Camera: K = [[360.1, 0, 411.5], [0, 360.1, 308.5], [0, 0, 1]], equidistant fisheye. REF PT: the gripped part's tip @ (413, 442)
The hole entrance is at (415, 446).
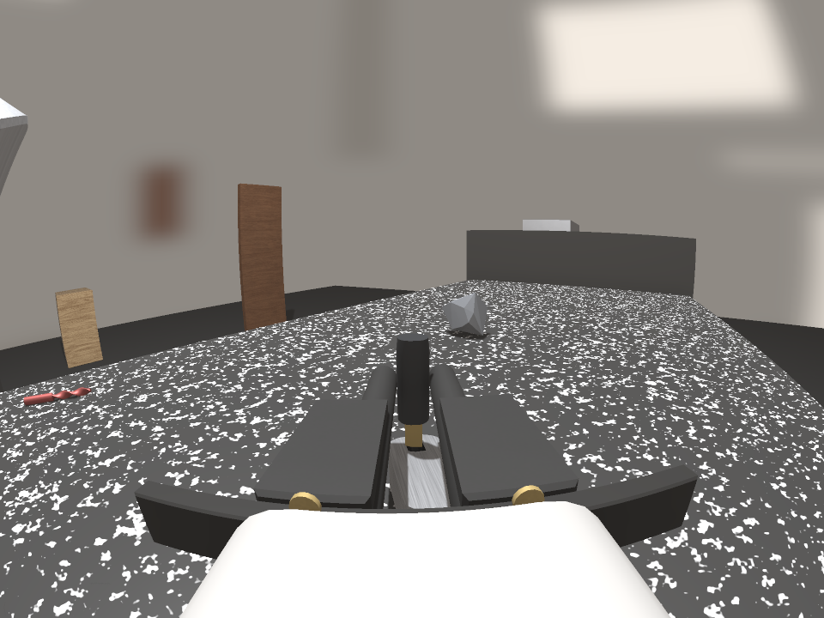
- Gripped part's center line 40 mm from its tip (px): (412, 357)
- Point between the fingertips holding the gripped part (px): (413, 379)
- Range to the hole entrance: 16.1 cm
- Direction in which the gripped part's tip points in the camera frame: [0.01, 0.97, 0.23]
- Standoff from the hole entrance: 2 mm
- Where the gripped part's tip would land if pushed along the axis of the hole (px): (413, 446)
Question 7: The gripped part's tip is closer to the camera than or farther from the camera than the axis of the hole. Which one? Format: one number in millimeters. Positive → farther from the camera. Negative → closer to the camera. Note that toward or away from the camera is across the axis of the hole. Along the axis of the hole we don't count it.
1
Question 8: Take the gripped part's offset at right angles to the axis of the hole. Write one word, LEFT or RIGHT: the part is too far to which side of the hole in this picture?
LEFT
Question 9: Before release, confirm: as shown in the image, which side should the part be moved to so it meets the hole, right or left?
Right
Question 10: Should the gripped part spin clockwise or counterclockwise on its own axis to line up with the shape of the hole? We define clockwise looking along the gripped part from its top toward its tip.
Counterclockwise
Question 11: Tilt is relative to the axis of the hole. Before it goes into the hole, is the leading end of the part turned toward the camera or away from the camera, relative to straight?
away
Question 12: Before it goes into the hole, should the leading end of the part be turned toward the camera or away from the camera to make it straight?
toward
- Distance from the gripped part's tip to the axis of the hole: 1 mm
